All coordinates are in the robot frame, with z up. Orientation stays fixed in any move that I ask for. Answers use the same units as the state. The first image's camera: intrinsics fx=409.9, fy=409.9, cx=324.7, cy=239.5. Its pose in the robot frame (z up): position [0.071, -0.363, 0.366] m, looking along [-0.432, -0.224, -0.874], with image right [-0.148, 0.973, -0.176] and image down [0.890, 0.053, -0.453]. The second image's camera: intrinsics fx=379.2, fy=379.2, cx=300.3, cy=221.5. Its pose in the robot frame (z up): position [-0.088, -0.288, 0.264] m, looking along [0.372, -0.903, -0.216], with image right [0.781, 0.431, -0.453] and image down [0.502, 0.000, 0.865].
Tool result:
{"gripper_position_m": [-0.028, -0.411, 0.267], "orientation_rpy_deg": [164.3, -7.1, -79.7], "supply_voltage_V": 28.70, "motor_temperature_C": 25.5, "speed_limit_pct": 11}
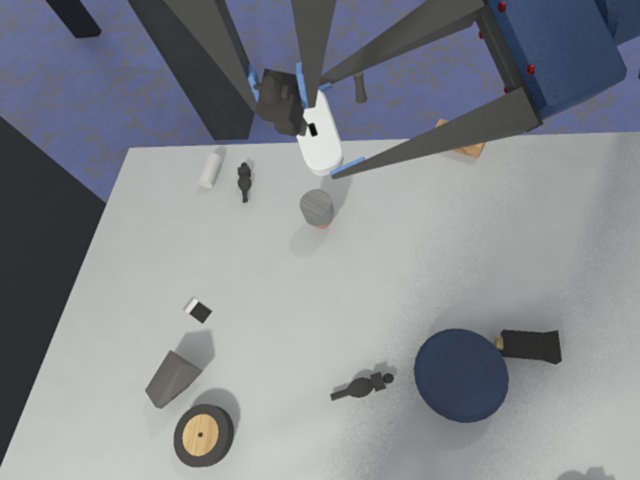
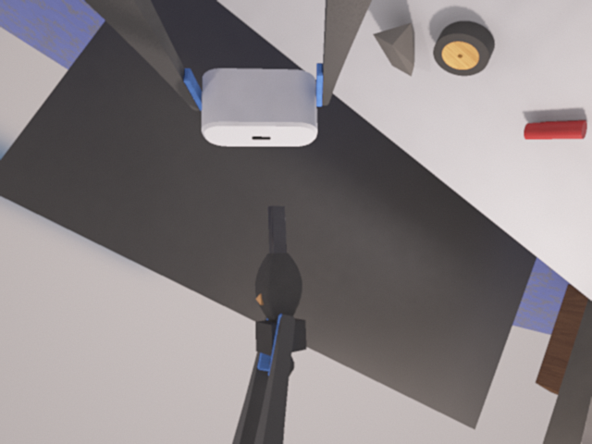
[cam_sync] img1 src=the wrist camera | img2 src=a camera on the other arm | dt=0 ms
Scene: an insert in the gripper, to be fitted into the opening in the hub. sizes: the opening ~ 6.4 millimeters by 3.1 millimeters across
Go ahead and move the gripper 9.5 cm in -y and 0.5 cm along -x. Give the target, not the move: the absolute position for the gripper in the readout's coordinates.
[-0.033, -0.506, 0.267]
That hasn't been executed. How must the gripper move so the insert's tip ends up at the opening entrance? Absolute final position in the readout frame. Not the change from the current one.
[-0.045, -0.414, 0.248]
